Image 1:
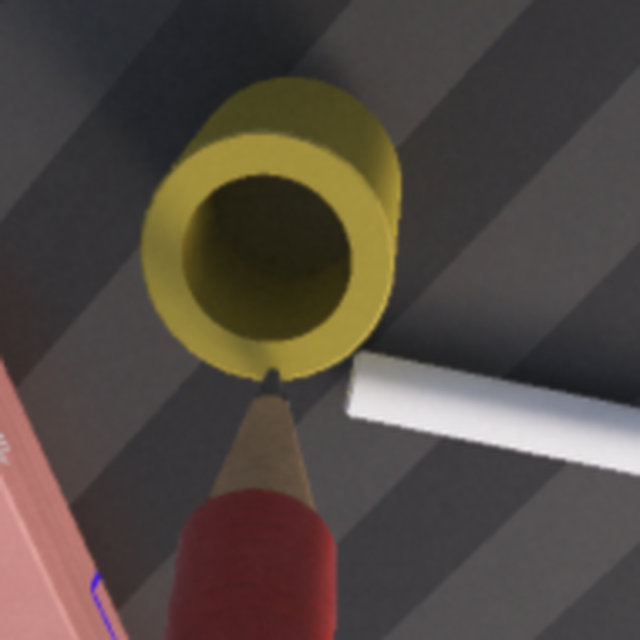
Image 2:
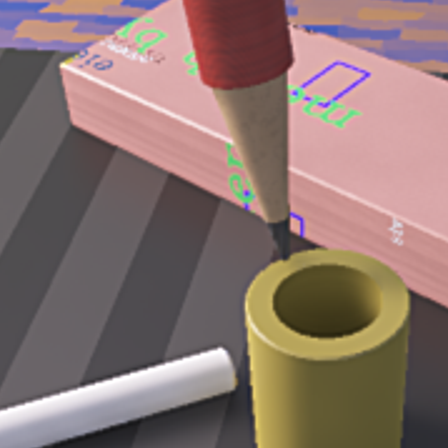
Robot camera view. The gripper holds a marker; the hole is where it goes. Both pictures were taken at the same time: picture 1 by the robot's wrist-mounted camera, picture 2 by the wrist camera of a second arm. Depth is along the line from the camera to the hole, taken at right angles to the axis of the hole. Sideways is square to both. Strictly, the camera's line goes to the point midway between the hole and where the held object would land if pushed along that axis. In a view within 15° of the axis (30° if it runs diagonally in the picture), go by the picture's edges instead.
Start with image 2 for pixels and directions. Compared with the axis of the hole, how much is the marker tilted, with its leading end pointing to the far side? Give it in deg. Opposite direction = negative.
-8

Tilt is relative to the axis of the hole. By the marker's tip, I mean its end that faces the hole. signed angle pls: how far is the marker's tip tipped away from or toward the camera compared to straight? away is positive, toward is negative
-8°

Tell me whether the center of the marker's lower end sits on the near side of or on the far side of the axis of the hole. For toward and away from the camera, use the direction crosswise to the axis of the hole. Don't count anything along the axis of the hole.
far side

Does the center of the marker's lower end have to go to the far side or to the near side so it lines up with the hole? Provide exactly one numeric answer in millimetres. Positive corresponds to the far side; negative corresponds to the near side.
-11.7

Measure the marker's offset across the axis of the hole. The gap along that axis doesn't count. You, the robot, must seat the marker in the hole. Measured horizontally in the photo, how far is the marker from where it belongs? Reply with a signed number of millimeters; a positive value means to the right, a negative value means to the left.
-7.6 mm

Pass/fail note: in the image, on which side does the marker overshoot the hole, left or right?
Left

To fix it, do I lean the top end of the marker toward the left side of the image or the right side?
Right side

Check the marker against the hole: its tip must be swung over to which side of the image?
Left
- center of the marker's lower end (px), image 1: [273, 373]
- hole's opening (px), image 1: [266, 260]
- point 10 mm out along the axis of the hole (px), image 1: [258, 282]
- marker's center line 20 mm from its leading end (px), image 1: [265, 462]
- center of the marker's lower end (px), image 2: [285, 258]
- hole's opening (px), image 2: [327, 300]
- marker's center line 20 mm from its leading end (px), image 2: [266, 162]
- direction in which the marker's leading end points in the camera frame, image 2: [0.19, 0.73, 0.66]
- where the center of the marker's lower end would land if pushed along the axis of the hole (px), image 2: [285, 260]
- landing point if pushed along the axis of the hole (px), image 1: [273, 372]

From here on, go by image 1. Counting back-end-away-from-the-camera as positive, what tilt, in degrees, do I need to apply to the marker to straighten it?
-9 degrees

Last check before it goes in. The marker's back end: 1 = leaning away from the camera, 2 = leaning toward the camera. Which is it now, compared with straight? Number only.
1
